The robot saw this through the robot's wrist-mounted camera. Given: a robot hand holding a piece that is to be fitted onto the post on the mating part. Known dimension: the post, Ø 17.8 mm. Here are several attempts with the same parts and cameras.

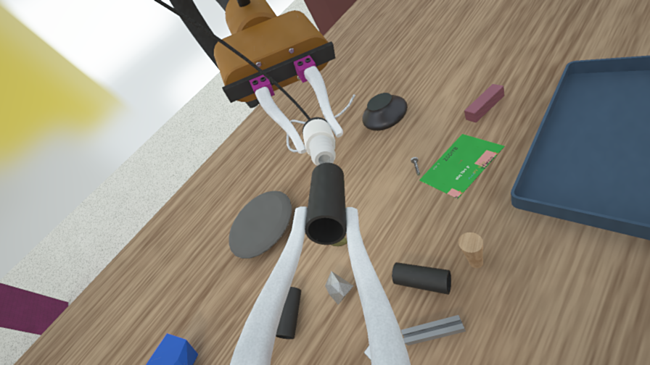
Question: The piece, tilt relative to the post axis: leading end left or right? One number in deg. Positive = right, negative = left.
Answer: +9
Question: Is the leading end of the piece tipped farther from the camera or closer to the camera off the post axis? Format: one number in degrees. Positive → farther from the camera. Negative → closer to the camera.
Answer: +2
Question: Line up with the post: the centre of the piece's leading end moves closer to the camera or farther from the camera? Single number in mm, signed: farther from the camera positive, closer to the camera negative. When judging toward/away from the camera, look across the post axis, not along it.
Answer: -2.1
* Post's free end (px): (324, 159)
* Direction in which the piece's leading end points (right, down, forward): [0.03, -0.58, 0.81]

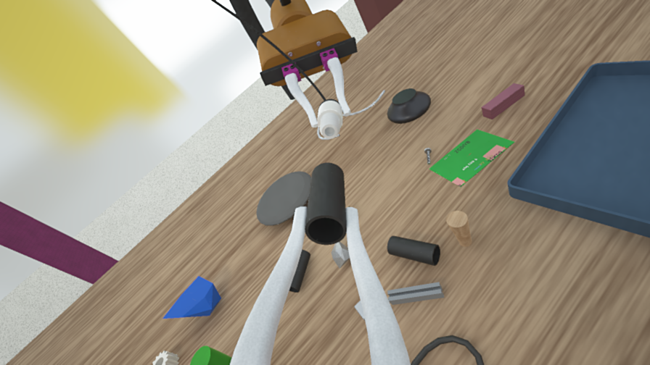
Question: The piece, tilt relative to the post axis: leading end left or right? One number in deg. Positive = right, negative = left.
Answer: 0
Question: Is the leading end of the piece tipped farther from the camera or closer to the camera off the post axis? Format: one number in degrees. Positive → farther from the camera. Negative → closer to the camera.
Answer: 0
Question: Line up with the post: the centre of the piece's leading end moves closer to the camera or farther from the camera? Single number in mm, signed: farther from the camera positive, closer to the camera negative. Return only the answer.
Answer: 0.0
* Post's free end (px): (329, 131)
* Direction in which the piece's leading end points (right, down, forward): [0.03, -0.58, 0.81]

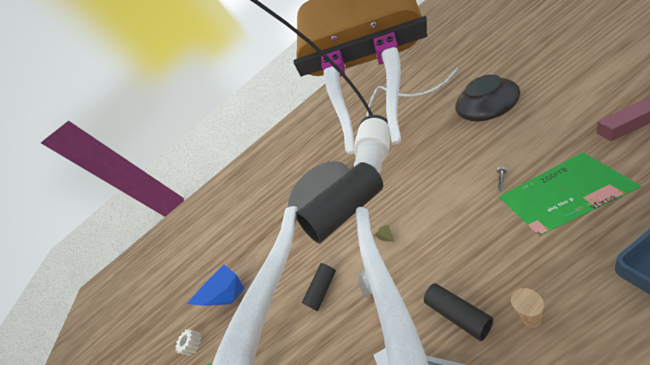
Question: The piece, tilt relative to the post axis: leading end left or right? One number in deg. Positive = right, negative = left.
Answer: +33
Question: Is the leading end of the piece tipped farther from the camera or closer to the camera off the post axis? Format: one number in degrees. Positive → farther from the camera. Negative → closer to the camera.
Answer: -9
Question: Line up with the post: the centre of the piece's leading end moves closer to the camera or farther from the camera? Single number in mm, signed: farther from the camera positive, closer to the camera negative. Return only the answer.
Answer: +3.4
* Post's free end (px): (366, 171)
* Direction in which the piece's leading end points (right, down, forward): [0.73, -0.56, 0.38]

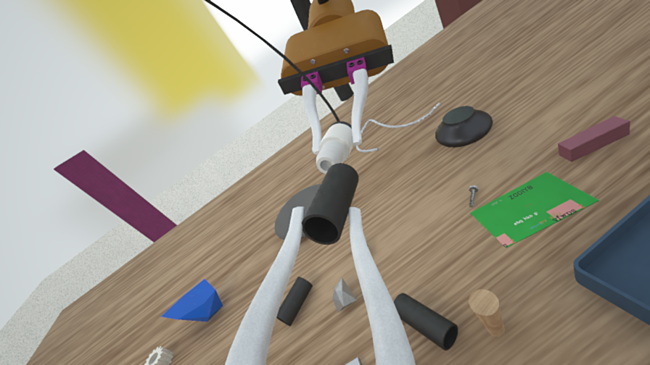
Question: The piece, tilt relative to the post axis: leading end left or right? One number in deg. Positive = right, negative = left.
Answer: 0
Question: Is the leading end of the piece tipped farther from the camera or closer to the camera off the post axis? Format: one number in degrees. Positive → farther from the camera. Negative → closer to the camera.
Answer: 0
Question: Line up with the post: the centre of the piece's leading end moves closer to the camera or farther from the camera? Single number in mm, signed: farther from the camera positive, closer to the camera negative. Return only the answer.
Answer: +5.0
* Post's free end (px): (326, 165)
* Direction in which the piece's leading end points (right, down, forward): [0.28, -0.57, 0.78]

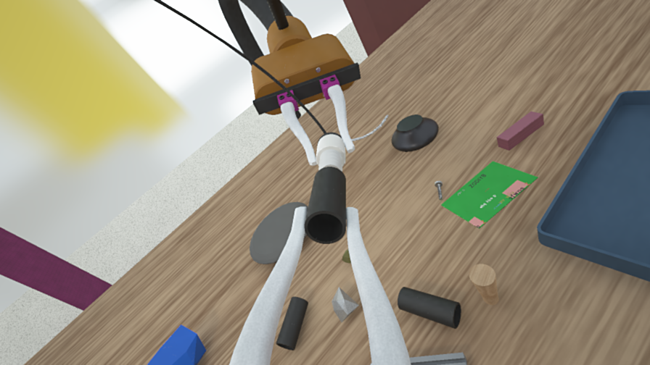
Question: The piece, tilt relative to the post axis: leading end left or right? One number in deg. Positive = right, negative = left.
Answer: +2
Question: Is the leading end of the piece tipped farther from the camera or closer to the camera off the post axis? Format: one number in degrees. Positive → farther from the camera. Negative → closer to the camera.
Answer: +2
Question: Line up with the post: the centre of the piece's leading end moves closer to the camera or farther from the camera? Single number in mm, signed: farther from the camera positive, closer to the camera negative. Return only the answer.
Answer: +4.1
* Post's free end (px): (330, 172)
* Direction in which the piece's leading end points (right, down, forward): [0.07, -0.49, 0.87]

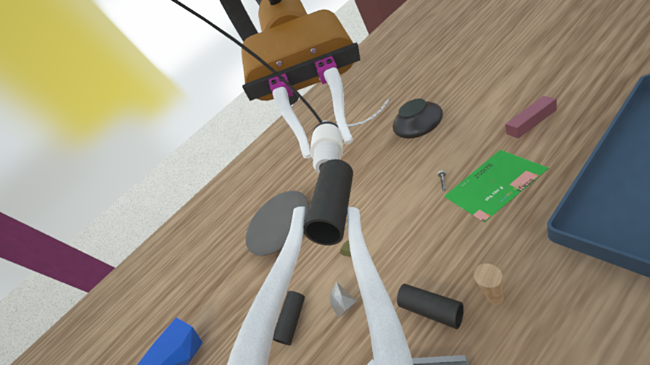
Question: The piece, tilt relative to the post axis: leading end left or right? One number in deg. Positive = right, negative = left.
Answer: +8
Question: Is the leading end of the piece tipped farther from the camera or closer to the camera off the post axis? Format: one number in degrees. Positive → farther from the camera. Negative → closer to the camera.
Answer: -7
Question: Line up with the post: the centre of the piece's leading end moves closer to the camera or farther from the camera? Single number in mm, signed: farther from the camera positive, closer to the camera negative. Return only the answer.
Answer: -0.1
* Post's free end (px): (325, 167)
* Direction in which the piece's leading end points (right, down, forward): [0.18, -0.66, 0.73]

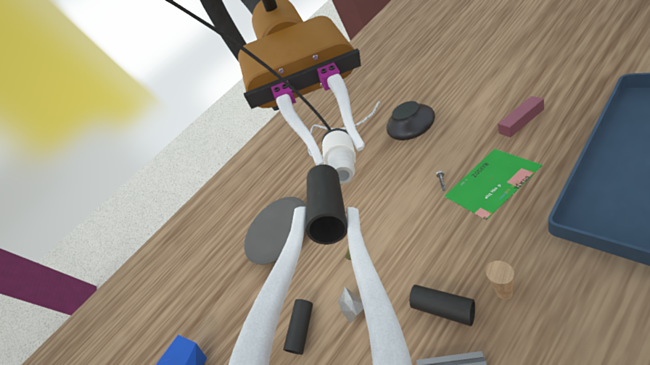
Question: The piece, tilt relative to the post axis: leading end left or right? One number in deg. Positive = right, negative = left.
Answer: -1
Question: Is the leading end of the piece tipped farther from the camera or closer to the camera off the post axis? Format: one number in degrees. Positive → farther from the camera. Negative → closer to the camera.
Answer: +2
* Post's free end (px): (342, 175)
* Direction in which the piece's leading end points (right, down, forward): [-0.05, -0.54, 0.84]

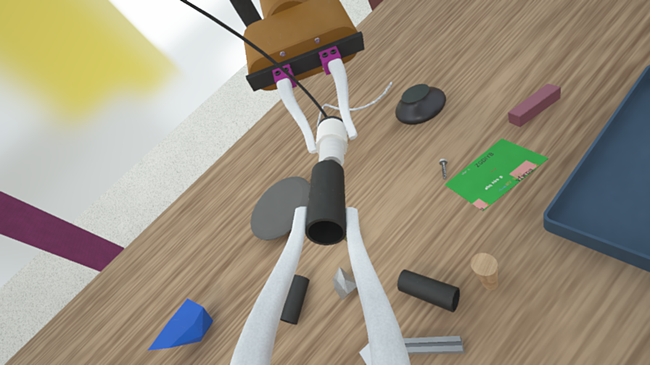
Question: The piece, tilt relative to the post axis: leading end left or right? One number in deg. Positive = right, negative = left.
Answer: 0
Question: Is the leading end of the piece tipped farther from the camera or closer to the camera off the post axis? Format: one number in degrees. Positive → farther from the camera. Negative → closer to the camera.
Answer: 0
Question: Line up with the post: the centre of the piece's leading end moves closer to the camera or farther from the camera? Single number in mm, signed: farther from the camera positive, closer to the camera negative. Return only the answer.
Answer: +0.9
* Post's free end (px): (331, 164)
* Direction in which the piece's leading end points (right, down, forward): [0.03, -0.64, 0.77]
